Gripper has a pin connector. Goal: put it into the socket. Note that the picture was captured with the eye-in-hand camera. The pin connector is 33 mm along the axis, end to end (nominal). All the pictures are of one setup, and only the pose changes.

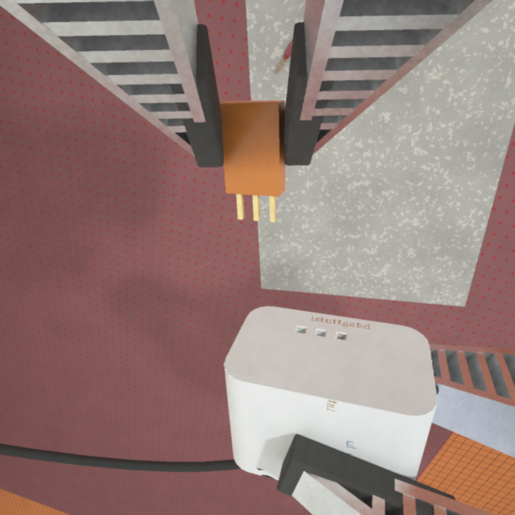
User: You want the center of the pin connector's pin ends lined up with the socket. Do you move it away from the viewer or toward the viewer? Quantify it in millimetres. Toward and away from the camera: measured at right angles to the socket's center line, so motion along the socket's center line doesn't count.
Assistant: 29.2 mm toward
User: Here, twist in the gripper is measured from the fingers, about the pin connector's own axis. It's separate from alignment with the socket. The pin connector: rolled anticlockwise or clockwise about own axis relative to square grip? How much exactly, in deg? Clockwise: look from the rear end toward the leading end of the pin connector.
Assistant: 19° clockwise
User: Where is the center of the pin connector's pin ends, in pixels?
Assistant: x=256, y=219
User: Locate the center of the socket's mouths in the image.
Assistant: x=320, y=332
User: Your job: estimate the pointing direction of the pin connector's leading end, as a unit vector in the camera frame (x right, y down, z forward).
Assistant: [0.04, 0.90, 0.44]

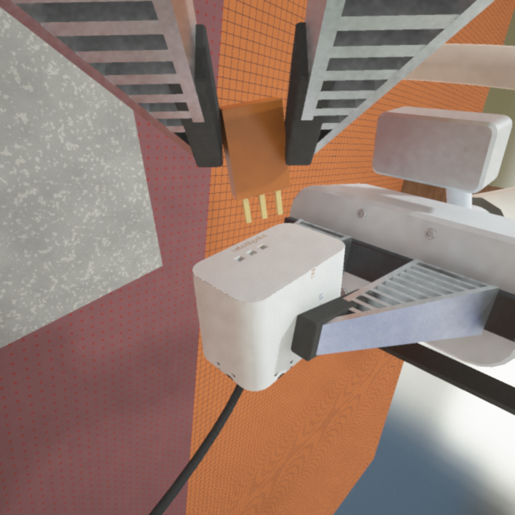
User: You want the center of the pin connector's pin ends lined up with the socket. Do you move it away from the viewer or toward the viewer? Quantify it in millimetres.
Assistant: 1.7 mm toward
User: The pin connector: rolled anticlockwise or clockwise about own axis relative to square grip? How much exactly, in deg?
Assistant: 18° anticlockwise
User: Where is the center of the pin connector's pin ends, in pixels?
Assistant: x=264, y=217
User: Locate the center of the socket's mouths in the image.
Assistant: x=251, y=252
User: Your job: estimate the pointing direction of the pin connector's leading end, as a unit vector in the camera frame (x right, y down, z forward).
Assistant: [0.13, 0.85, 0.50]

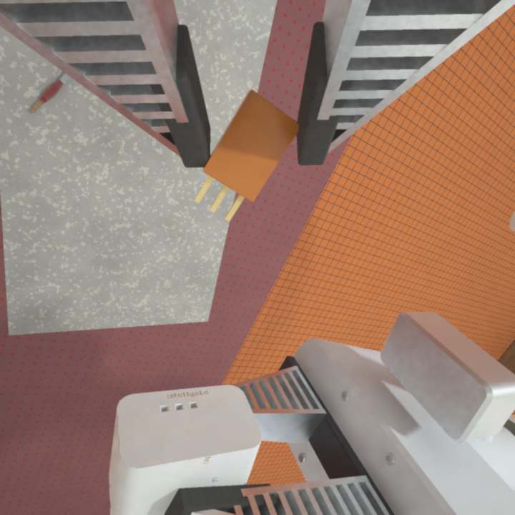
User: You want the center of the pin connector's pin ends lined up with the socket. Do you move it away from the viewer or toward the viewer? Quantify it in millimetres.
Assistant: 6.7 mm toward
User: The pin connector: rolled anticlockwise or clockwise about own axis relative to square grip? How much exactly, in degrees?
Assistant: 9° anticlockwise
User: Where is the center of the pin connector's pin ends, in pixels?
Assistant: x=211, y=210
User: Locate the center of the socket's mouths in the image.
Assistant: x=179, y=406
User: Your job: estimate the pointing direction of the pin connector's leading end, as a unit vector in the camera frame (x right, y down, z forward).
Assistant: [-0.54, 0.81, 0.21]
